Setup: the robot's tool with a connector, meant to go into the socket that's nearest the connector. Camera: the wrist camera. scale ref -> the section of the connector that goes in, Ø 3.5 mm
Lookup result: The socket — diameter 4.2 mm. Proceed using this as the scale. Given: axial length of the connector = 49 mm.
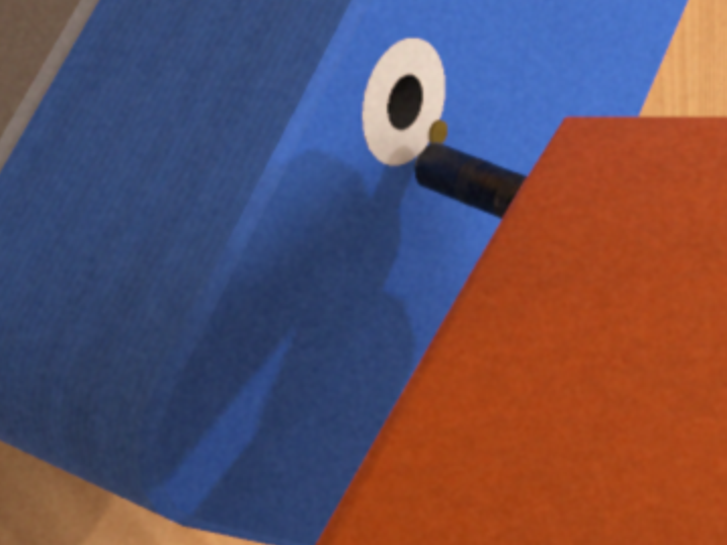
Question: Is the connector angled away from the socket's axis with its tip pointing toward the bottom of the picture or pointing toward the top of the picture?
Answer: Up

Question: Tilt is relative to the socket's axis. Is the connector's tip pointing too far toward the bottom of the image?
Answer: No

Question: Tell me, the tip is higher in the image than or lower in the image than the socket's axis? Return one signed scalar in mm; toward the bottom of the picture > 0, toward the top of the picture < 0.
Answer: 3.8

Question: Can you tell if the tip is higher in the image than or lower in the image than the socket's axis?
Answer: Lower

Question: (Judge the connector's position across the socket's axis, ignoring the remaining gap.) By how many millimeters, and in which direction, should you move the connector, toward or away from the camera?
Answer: 1.7 mm toward the camera

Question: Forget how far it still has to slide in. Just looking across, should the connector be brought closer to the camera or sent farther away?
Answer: closer
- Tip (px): (425, 162)
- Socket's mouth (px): (405, 102)
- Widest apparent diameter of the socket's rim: 58 px
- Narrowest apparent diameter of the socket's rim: 35 px
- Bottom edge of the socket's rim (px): (397, 130)
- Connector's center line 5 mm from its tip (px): (479, 184)
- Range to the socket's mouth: 8.8 cm
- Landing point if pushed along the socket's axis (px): (404, 156)
